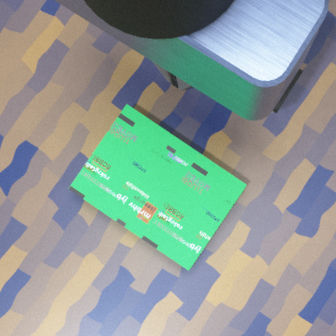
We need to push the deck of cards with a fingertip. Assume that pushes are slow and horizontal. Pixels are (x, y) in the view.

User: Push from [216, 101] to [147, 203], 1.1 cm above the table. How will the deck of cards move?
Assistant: It slides along with almost no turn.
